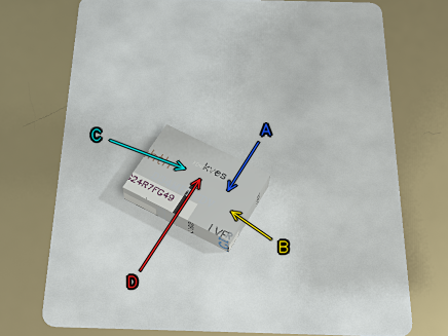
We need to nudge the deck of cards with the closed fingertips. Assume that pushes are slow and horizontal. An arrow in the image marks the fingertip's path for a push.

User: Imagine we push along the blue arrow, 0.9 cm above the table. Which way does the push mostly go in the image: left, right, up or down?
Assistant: down

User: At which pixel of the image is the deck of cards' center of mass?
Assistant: [196, 186]

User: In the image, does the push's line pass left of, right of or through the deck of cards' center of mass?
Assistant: Right of it

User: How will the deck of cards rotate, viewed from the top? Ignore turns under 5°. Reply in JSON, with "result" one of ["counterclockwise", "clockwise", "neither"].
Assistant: {"result": "clockwise"}
